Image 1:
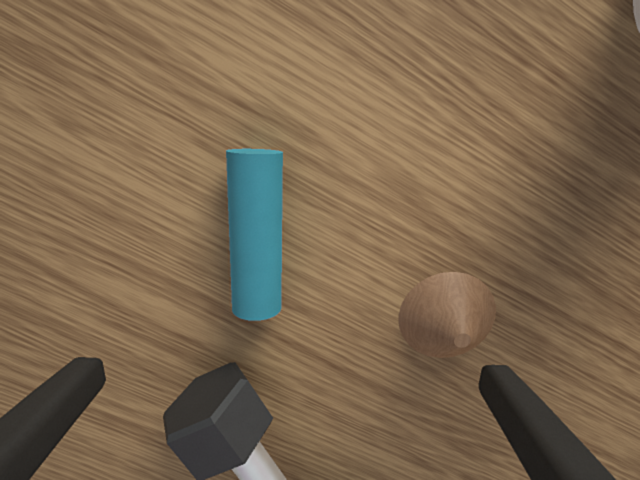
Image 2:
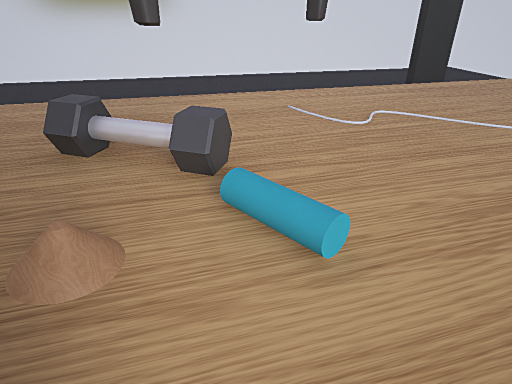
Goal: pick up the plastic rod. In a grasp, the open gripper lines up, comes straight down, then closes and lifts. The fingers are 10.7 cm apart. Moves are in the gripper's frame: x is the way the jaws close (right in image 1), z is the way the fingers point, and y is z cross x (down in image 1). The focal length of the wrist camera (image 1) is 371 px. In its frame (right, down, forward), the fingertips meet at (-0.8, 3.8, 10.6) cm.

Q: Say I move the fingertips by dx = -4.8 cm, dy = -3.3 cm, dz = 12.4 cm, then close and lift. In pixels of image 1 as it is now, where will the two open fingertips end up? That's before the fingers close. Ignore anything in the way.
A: (129, 180) and (316, 184)

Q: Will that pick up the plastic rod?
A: Yes

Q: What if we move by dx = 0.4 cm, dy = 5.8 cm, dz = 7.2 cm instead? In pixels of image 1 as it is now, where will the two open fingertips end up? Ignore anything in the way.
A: (206, 374) and (412, 378)

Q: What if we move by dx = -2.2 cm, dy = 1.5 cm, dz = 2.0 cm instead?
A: (78, 370) and (386, 375)

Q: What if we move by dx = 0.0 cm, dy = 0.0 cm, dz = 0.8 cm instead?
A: (119, 353) and (468, 359)

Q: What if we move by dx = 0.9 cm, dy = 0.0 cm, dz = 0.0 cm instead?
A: (136, 371) and (510, 378)

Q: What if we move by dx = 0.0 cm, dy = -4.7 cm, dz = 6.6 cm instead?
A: (174, 172) and (432, 178)

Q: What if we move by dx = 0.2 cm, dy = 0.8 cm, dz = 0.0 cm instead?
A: (117, 394) and (483, 400)

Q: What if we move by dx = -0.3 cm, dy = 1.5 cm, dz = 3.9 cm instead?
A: (156, 337) and (425, 342)

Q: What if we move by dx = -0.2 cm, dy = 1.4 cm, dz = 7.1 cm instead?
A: (186, 299) and (410, 304)
